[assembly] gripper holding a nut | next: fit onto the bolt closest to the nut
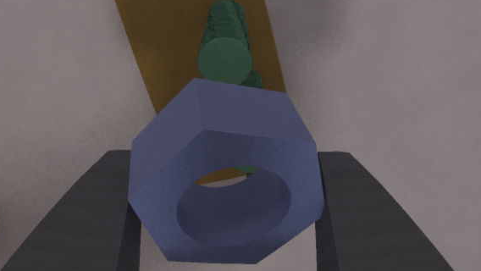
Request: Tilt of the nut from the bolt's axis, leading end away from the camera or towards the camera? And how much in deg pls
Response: 4° towards
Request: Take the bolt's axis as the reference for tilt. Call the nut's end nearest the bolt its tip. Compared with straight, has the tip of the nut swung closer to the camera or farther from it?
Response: closer
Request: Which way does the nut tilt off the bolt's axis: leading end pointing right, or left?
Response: left
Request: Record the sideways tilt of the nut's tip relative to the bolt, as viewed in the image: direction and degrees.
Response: Left, 10°
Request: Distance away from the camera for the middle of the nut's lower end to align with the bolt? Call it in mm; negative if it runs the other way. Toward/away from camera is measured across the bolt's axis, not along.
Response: 2.7
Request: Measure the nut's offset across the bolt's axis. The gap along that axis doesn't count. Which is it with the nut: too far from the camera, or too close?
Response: Too close to the camera, 2.7 mm.
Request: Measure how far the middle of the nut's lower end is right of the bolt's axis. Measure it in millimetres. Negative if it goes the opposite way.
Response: -0.2
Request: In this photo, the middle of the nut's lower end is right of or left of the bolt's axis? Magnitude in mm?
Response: 0.2 mm left
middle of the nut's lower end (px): (220, 151)
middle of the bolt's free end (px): (224, 64)
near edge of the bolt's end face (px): (225, 39)
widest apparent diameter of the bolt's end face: 51 px
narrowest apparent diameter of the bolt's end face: 48 px
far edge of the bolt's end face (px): (223, 87)
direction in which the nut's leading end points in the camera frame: [-0.17, -0.46, 0.87]
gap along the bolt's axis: 59.0 mm
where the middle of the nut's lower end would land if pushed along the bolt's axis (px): (224, 56)
